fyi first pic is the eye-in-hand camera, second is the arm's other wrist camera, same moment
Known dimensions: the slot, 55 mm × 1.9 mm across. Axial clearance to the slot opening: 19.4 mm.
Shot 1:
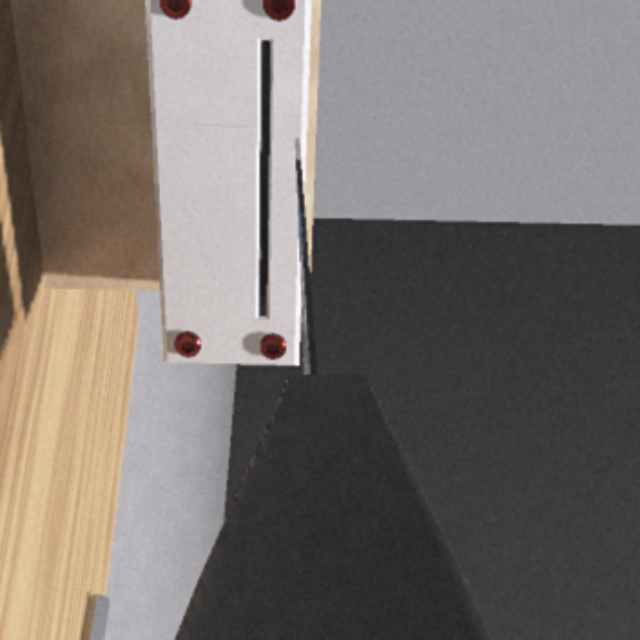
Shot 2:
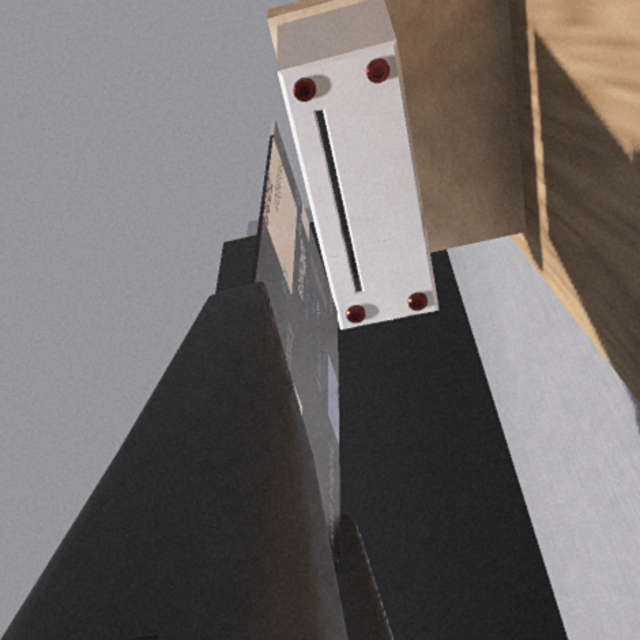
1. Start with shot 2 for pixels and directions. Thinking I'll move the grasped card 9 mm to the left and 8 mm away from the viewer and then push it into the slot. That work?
Not yet. That move goes the wrong way. Tilt the grasped card's rear end 3° to the right, pivoting on its leading end. Turn it 4° clockwise, as seen from its rear end. Move the grasped card 9 mm to the right and 8 mm away from the viewer. Then push it straight in.
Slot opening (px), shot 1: (264, 190)
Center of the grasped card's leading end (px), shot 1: (302, 280)
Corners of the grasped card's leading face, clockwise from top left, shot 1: (294, 145), (300, 145), (309, 396), (304, 396)
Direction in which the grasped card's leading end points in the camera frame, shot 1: [0.00, -0.66, 0.75]
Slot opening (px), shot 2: (340, 208)
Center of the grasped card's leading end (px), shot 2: (307, 222)
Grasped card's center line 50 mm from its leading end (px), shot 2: (302, 339)
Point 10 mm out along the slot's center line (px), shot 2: (342, 226)
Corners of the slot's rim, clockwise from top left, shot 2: (315, 113), (323, 111), (362, 290), (355, 292)
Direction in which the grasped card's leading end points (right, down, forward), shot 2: [0.09, -0.63, 0.77]
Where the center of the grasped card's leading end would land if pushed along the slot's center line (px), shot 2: (305, 186)
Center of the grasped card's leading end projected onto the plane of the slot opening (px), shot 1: (303, 233)

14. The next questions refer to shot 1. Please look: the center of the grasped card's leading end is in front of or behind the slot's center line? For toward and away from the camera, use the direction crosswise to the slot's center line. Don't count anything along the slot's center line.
Behind

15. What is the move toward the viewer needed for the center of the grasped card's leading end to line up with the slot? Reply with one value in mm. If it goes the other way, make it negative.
8

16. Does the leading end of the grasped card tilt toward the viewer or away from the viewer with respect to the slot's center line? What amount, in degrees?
Toward, 2°
